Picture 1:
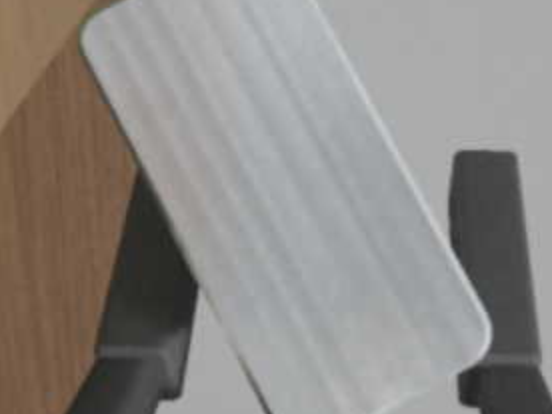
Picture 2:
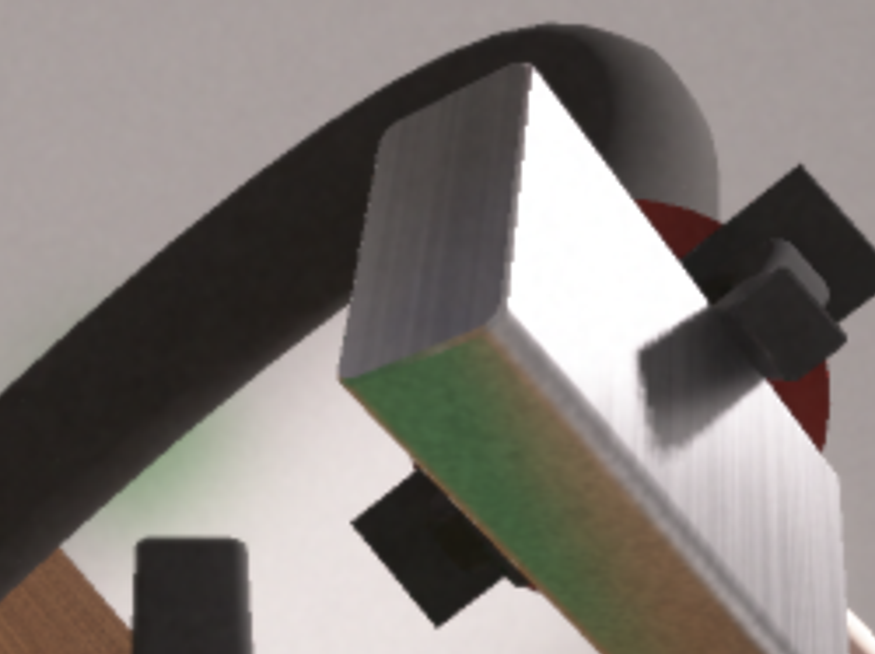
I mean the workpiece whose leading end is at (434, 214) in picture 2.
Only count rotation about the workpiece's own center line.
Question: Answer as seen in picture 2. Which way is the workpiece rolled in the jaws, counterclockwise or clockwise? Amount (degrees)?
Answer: 30° clockwise

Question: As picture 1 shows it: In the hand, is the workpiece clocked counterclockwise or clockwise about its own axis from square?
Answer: Counterclockwise
